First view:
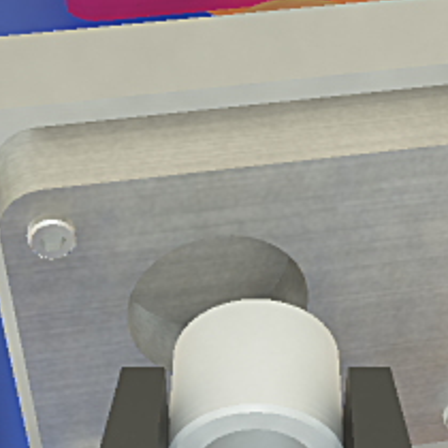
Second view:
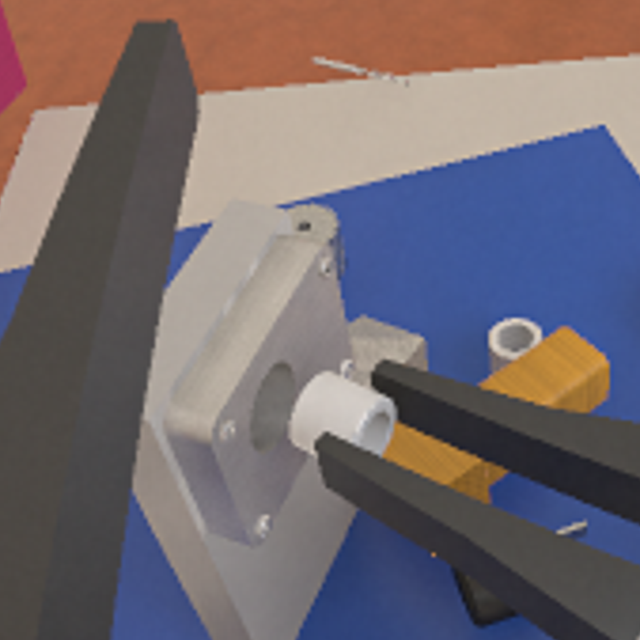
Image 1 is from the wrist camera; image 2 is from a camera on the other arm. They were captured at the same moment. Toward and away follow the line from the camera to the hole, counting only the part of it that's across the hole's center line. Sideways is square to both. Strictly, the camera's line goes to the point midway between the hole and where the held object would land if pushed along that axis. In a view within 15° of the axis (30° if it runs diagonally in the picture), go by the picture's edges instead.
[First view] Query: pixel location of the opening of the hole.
[218, 310]
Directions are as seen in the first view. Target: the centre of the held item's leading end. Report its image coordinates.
[255, 362]
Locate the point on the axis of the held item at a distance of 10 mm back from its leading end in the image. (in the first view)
[255, 427]
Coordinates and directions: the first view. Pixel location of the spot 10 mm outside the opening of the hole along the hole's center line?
[233, 368]
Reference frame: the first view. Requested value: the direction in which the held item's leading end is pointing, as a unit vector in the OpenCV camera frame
[0.00, -0.76, 0.65]
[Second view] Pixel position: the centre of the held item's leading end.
[314, 409]
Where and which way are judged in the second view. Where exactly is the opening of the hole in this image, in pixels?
[273, 407]
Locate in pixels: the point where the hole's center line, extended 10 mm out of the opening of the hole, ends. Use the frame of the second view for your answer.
[313, 418]
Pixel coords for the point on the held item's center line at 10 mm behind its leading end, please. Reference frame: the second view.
[351, 426]
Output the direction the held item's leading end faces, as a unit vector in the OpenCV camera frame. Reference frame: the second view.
[-0.88, -0.27, 0.40]
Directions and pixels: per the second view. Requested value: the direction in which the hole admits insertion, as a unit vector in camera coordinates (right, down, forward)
[-0.95, -0.15, 0.28]
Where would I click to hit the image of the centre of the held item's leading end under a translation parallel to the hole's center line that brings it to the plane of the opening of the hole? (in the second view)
[279, 400]
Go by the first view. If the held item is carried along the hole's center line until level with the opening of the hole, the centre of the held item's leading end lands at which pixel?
[241, 310]
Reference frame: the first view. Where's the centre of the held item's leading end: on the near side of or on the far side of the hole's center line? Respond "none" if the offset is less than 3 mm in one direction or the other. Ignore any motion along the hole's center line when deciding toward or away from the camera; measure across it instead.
none
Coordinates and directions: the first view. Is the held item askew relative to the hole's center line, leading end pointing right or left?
right
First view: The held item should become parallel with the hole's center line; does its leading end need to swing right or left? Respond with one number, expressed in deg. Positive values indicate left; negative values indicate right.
11
